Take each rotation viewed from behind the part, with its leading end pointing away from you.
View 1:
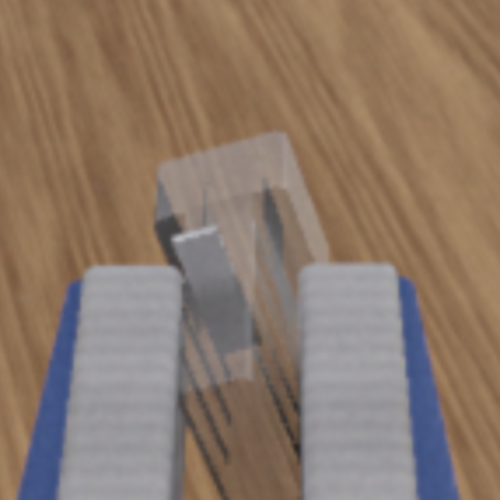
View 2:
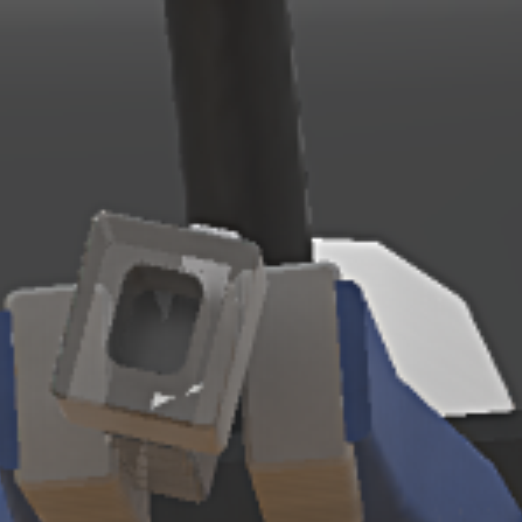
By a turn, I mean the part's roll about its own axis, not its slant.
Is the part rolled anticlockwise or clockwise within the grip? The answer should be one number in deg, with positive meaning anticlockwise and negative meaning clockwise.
+17
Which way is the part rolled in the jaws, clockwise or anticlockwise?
anticlockwise
